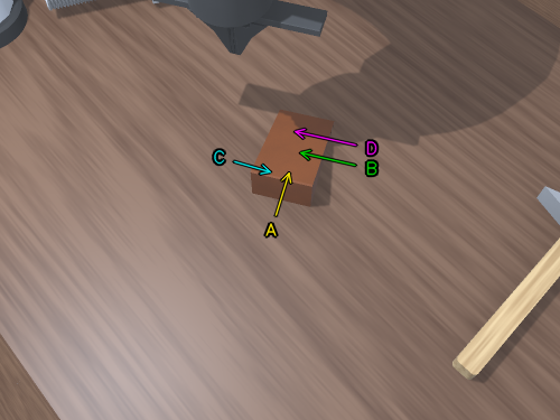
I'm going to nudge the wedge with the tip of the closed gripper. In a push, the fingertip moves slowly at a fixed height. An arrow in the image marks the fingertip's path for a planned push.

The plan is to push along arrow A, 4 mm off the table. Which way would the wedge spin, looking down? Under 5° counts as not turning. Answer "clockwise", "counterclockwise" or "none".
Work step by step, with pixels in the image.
The push goes from (275, 215) to (289, 173).
In the image, it goes mostly up.
The center of mass is at (291, 161). Projected to the push's height, it's at (290, 166).
The push's line passes through the center of mass.
Pushing up, through the center of mass, slides it with almost no turn.
Answer: none
